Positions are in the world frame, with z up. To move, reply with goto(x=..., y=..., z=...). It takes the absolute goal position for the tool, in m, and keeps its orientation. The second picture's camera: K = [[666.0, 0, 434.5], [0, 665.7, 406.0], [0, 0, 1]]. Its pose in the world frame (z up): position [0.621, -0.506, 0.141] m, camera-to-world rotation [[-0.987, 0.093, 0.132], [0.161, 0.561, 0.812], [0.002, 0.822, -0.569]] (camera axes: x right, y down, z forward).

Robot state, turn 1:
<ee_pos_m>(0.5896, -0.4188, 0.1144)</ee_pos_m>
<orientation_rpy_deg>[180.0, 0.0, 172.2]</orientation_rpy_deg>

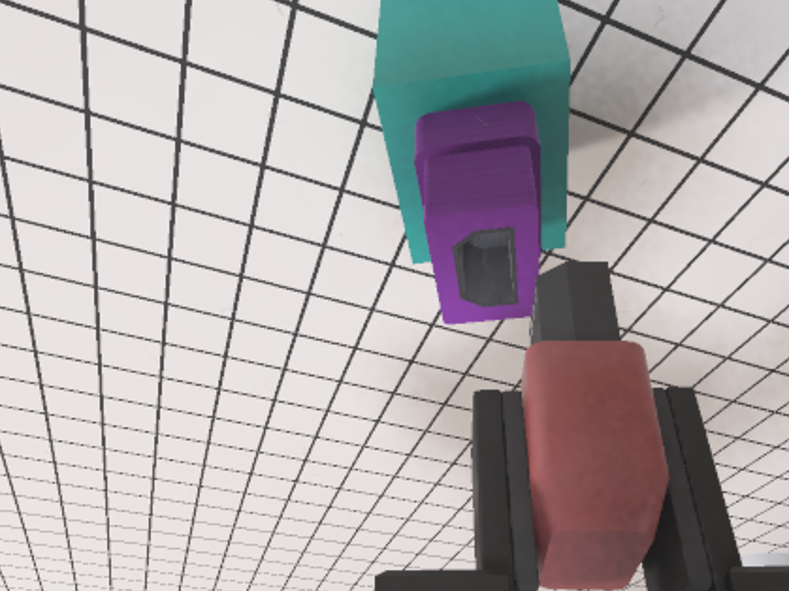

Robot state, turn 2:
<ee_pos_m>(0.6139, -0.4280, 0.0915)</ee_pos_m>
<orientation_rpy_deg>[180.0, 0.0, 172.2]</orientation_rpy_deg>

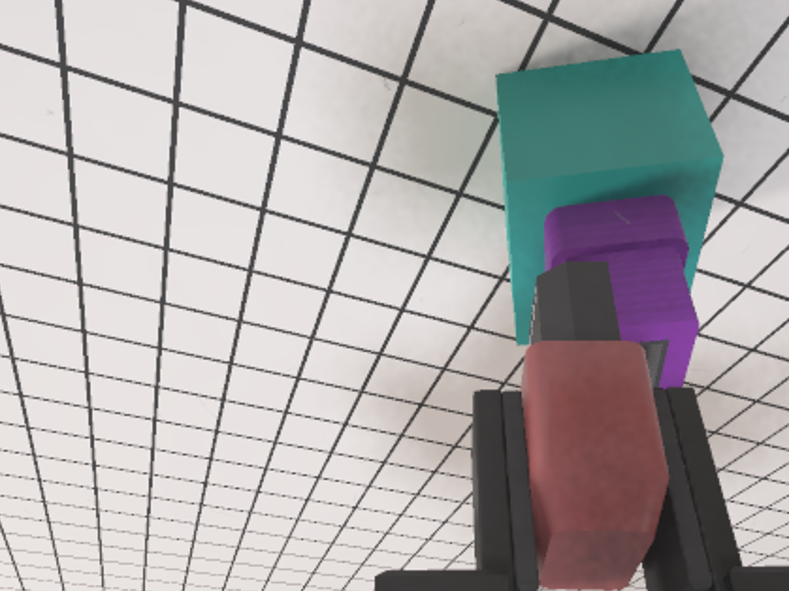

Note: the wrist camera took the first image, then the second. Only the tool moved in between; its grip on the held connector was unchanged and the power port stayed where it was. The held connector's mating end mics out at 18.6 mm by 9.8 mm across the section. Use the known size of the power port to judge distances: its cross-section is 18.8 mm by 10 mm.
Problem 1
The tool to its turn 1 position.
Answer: goto(x=0.5896, y=-0.4188, z=0.1144)
